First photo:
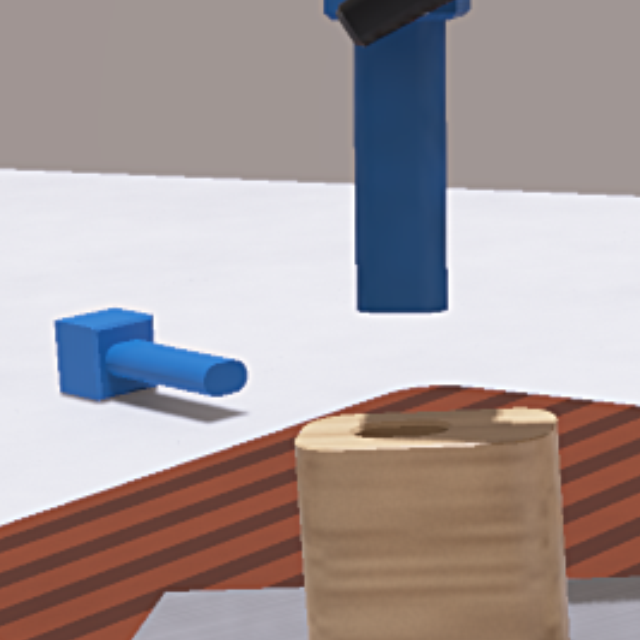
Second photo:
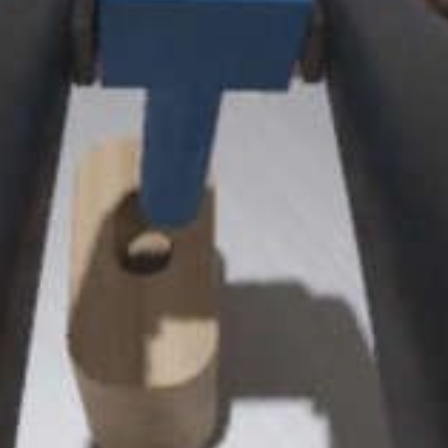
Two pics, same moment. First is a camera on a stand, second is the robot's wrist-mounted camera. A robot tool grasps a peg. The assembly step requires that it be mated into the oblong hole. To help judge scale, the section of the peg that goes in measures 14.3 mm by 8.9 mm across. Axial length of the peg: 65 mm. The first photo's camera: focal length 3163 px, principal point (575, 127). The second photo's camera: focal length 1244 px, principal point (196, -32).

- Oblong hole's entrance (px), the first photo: (400, 428)
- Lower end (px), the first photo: (401, 310)
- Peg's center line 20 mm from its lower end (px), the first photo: (400, 180)
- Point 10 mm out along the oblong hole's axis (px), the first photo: (396, 364)
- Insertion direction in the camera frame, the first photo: [0.06, 0.99, 0.14]
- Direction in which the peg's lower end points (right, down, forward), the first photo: [0.01, 1.00, 0.07]
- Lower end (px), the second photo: (171, 180)
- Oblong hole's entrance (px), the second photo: (143, 229)
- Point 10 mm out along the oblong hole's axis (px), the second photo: (140, 200)
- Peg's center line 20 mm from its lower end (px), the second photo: (179, 116)
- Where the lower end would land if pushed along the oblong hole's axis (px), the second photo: (174, 232)
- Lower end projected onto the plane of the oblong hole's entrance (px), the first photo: (409, 421)
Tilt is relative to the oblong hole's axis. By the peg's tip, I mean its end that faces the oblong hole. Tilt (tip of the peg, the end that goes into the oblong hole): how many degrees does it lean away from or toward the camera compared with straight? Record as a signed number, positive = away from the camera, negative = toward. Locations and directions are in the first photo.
-4°
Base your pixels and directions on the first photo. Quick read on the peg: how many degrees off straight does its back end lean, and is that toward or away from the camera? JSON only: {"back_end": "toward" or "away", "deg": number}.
{"back_end": "away", "deg": 4}
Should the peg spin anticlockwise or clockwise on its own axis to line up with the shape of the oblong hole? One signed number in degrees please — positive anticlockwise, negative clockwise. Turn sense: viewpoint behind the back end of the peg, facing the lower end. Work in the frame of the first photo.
0
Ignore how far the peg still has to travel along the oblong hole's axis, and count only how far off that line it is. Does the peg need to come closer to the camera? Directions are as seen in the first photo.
Yes.
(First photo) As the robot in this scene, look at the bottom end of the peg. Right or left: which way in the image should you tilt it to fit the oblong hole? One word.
right
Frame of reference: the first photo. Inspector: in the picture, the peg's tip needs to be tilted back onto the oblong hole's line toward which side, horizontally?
Right
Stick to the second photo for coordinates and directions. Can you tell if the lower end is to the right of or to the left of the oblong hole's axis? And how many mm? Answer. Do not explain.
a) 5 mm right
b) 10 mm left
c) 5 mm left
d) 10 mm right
a
